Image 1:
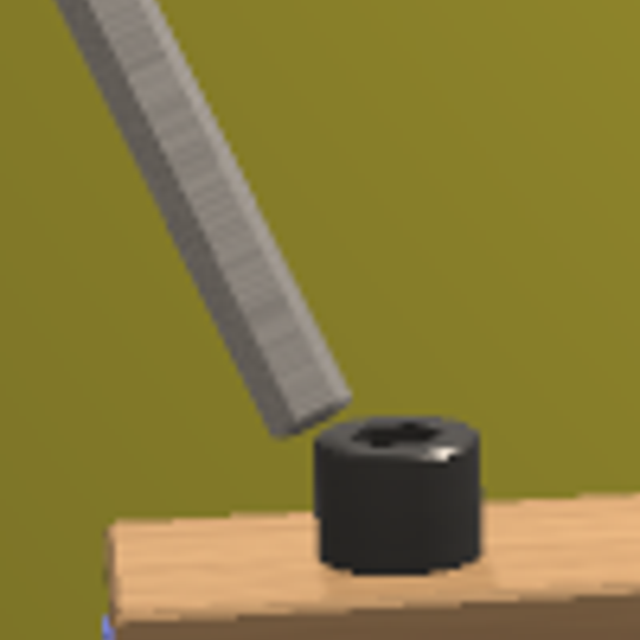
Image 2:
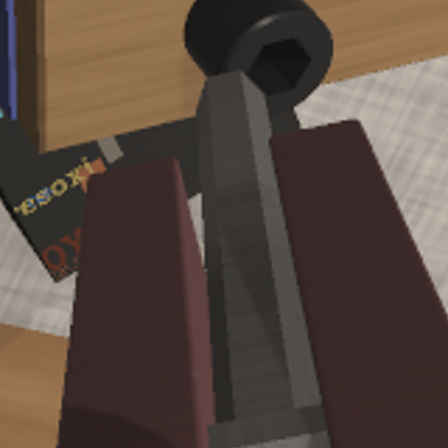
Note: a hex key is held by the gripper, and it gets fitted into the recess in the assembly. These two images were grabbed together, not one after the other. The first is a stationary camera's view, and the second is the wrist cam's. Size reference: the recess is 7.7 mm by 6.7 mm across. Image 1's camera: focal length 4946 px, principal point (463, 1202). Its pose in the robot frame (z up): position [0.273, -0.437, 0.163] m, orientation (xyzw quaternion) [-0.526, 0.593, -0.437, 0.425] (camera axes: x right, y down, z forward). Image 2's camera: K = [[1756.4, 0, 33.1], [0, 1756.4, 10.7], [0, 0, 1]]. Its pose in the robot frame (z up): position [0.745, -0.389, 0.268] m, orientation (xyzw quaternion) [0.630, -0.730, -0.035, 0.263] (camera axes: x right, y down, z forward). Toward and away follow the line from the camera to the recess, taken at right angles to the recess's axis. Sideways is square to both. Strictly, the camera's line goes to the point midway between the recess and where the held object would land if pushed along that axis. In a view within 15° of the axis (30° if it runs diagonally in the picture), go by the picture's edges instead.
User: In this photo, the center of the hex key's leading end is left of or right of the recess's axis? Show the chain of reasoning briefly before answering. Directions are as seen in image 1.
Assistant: Tip at (314, 422), recess at (395, 435)
Gap along the axis ≈ 1.7 mm
Pushed straight in, it lands at (315, 444)
Its miss has a component of 81.0 px left
Scale that way ≈ 12.88 px/mm
Offset = 81.0 / 12.88 = 6.3 mm
Final answer: left
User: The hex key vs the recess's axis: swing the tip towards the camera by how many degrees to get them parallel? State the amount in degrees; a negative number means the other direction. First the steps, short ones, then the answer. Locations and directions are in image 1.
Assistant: If it were straight, the hex key would be seen about 76° from end-on
It's seen about 96° from end-on
Its back end leans 96 - 76 = 20° farther from the camera, so its tip points closer to the camera
Final answer: -20
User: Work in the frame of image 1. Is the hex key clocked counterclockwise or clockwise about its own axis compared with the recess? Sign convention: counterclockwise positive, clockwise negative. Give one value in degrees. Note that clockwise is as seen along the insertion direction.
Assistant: 10
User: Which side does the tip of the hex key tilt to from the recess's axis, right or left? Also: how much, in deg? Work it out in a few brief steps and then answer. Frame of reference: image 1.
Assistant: Tip at (314, 422)
30 mm back along its center line: (140, 71)
If it were straight, that would be at (296, 29)
The difference has a component of 161.1 px left
At about 13.16 px/mm, that's 161.1 / 13.16 = 12.2 mm
Its back end leans asin(12.2 / 30) = 24° that way, so its tip points right
Final answer: 24 degrees right
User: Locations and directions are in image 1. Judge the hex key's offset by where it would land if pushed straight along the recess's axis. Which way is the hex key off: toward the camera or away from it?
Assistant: Toward the camera, 1.8 mm.
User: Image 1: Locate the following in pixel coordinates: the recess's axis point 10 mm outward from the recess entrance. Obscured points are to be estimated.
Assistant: (391, 308)
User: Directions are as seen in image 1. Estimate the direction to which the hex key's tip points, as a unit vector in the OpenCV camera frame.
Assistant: [0.45, 0.89, 0.04]
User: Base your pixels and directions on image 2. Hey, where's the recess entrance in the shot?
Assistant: (279, 67)
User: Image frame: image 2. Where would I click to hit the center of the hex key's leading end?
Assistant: (229, 100)
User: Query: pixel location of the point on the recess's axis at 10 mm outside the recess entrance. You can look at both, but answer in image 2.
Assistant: (324, 121)
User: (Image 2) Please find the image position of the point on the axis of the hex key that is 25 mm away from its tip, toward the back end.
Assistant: (239, 176)
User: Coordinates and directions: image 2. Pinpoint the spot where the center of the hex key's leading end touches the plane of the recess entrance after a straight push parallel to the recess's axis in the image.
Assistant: (222, 91)
